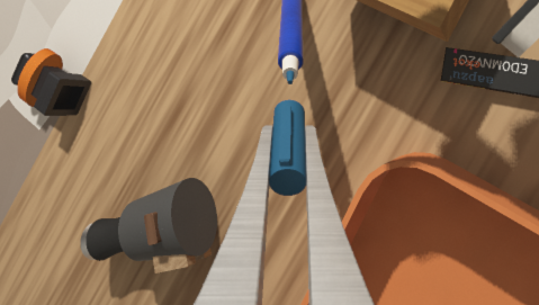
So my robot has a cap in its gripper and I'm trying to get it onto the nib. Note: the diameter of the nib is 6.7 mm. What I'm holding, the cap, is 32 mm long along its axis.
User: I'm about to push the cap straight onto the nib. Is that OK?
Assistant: Yes. It's lined up and straight, so push it straight on.

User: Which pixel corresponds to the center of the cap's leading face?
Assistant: (289, 111)

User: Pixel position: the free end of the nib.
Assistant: (290, 82)

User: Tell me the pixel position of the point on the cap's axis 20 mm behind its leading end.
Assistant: (288, 152)

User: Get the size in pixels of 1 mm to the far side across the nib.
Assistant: 2.2

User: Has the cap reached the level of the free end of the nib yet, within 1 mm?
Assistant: no

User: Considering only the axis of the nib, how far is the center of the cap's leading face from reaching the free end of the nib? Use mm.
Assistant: 18 mm

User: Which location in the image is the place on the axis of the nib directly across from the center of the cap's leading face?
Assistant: (289, 111)

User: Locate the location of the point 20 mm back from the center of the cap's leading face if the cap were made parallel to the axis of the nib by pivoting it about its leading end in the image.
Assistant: (288, 152)

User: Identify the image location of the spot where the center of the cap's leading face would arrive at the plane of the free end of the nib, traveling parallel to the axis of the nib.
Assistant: (290, 82)

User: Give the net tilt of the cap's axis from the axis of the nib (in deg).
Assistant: 0.0
